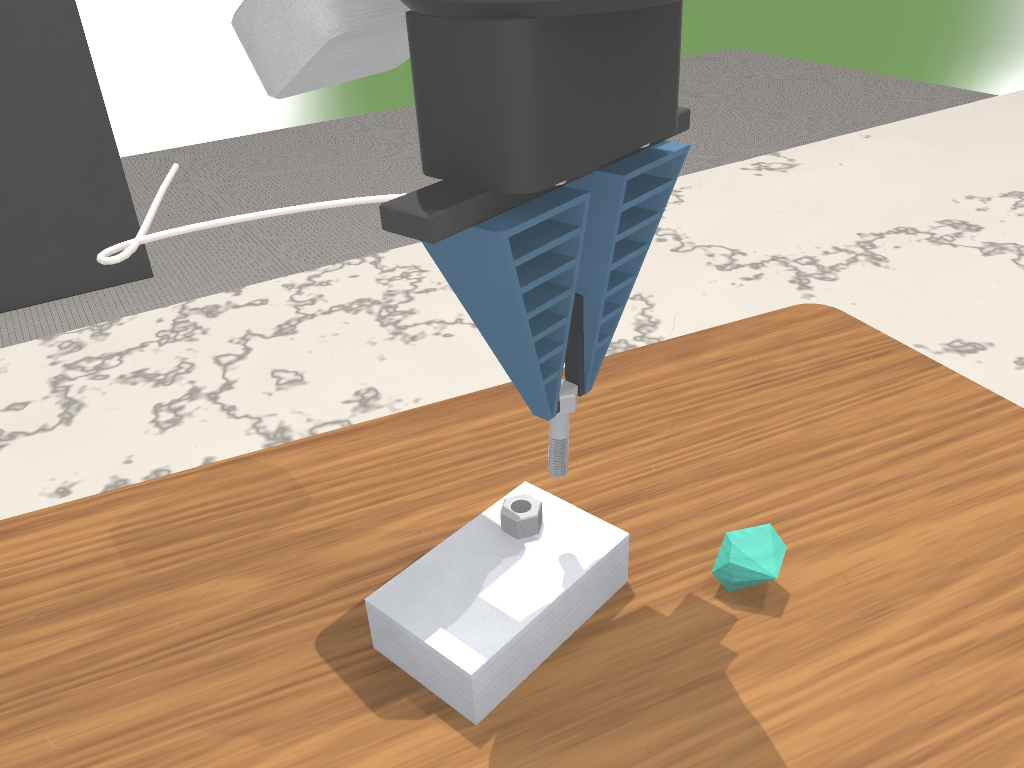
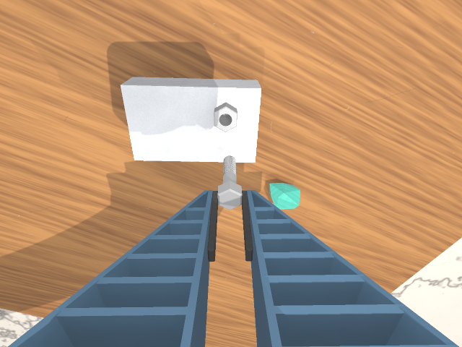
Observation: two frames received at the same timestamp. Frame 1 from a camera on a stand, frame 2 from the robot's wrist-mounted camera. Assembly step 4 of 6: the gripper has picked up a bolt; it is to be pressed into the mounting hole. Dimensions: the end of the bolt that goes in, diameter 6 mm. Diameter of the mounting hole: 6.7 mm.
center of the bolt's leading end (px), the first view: (557, 472)
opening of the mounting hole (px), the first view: (521, 506)
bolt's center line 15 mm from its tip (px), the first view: (559, 431)
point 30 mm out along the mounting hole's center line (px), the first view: (517, 428)
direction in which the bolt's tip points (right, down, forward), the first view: [0.01, 0.84, 0.55]
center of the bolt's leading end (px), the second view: (229, 160)
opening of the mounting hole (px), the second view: (225, 119)
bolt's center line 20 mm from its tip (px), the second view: (229, 185)
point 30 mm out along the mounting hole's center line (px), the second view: (224, 144)
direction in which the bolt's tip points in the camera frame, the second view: [-0.01, -0.56, 0.83]
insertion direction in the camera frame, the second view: [-0.01, -0.52, 0.85]
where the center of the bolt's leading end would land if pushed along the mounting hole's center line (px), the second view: (229, 144)
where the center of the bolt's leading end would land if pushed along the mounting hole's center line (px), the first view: (558, 520)
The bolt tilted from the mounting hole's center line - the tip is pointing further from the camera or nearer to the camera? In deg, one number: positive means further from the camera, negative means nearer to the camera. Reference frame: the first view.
2
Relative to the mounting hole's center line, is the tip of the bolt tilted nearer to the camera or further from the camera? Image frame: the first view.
further
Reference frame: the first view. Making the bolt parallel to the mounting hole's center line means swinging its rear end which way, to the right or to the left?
left
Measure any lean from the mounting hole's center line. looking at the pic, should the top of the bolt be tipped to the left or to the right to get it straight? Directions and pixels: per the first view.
left
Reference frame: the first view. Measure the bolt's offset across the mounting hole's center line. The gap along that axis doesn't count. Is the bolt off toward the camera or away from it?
toward
